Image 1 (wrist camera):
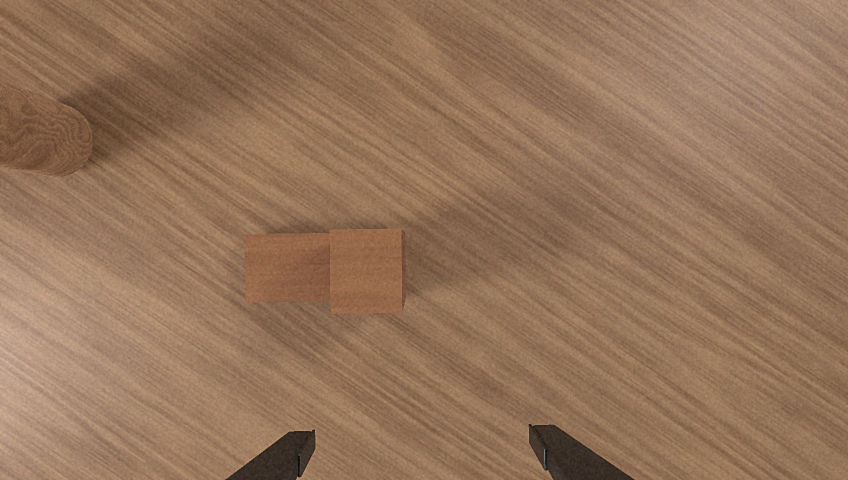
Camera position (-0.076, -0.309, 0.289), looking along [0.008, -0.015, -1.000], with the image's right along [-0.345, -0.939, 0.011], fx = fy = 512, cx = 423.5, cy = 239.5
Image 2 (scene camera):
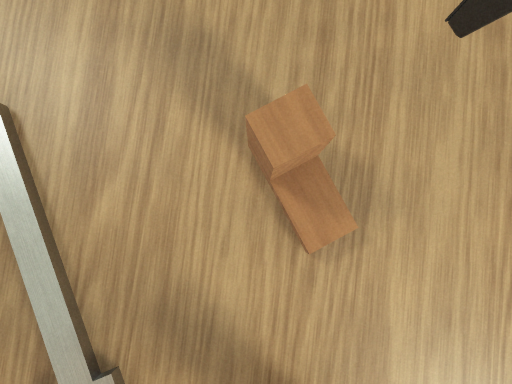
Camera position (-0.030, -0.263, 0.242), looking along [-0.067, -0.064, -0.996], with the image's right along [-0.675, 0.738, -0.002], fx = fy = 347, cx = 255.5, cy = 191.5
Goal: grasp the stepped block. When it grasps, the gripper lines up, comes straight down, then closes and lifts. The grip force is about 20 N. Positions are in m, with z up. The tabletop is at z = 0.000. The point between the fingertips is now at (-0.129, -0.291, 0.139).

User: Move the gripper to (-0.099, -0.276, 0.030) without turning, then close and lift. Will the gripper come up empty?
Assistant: Yes

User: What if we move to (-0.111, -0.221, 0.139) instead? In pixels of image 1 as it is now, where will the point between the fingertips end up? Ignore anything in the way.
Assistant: (173, 464)

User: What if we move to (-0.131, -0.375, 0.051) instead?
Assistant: (591, 307)

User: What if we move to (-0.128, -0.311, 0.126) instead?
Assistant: (481, 395)
